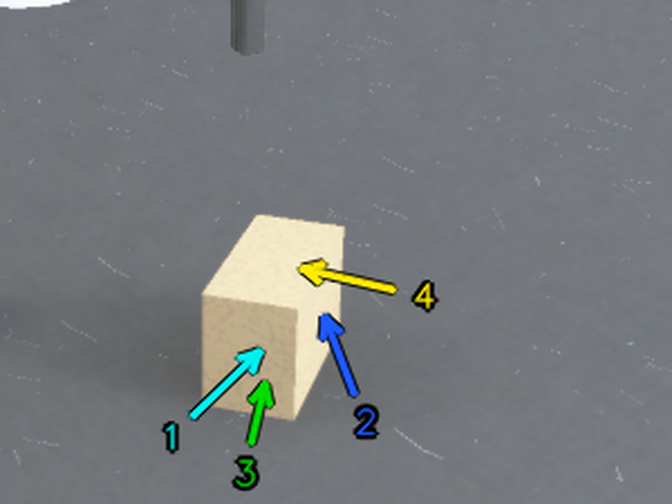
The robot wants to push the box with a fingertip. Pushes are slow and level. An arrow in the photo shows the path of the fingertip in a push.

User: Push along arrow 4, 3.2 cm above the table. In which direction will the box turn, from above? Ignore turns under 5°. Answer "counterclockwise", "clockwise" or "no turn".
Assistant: counterclockwise
